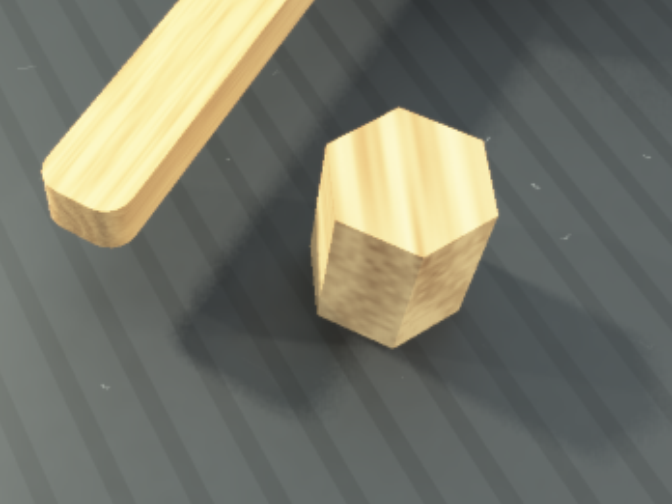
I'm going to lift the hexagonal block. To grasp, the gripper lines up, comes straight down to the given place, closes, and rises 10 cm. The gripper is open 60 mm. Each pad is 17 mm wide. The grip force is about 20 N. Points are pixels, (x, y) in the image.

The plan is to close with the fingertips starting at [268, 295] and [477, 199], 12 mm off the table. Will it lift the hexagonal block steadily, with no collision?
Yes
